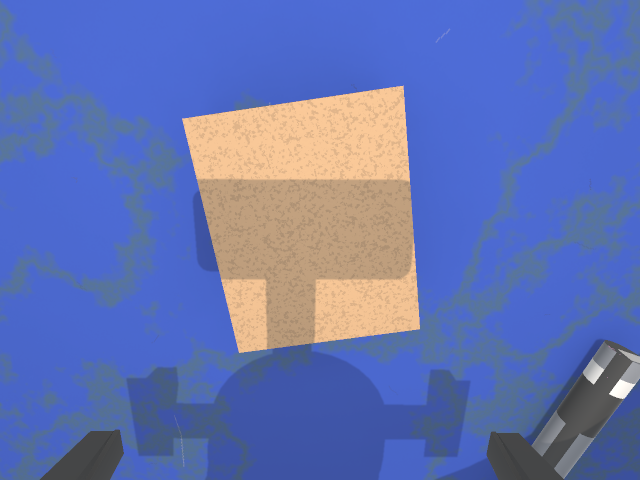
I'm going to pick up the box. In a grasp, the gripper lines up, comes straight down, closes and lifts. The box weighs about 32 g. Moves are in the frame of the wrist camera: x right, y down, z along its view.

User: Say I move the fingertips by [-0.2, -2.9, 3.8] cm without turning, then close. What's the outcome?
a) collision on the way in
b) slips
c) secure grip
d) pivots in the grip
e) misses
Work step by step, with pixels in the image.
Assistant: Open fingertips: [165, 311] and [440, 314]
Their height above the table: 1.0 cm
Way in: clear.
The fingers overlap it by 1.8 cm from their tips.
Width at the pads: 6.0 cm
Once gripped, the pads press on it about 10° from head-on.
Weight: about 32 g
Center of mass: [312, 220], 3.7 cm horizontally from the middle of where it's gripped
The pads can hold that.
Answer: c

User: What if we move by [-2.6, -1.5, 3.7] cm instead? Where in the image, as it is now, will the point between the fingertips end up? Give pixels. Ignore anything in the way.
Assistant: [239, 353]

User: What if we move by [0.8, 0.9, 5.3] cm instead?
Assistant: [331, 400]
